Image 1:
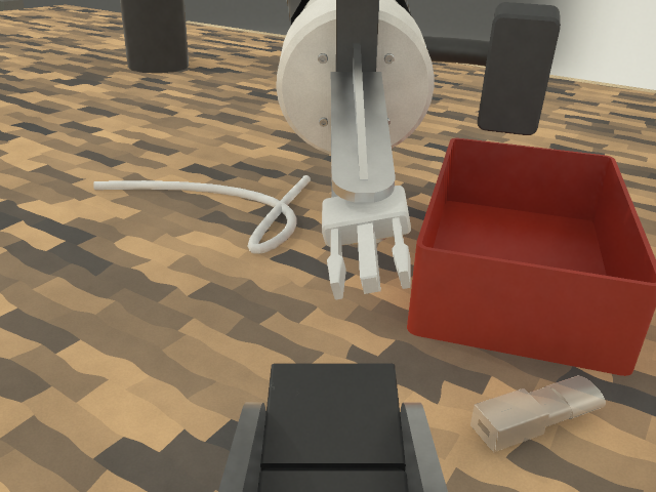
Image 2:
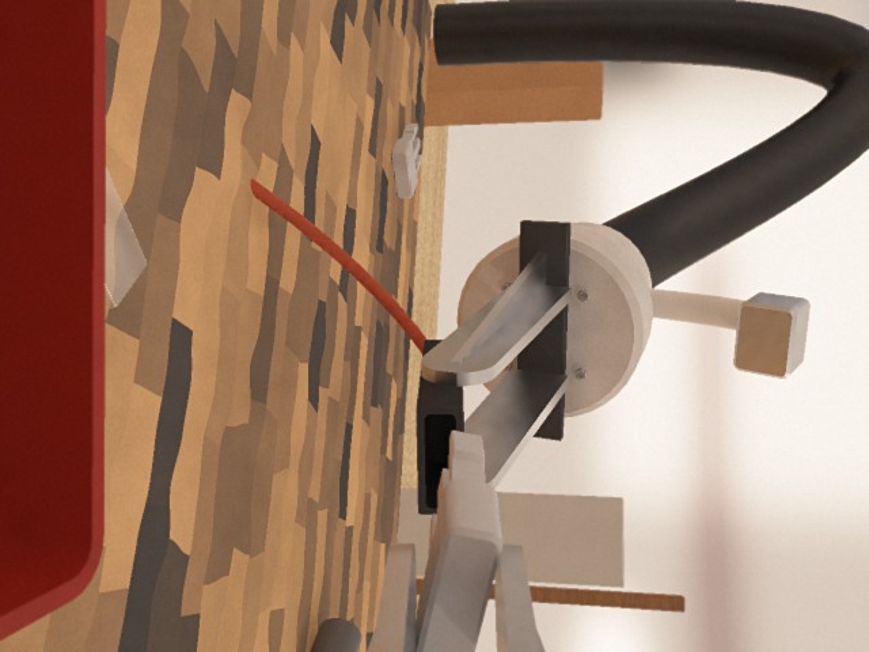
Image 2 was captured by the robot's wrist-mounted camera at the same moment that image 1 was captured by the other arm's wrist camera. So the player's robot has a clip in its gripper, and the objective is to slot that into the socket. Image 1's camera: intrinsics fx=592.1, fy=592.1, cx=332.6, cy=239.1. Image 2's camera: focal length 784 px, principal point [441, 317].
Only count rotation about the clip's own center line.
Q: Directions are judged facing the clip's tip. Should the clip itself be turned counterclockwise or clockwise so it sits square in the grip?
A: Clockwise
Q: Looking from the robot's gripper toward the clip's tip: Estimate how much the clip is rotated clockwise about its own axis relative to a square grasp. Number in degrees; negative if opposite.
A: 12
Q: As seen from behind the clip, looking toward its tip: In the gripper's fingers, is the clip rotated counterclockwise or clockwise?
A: Clockwise
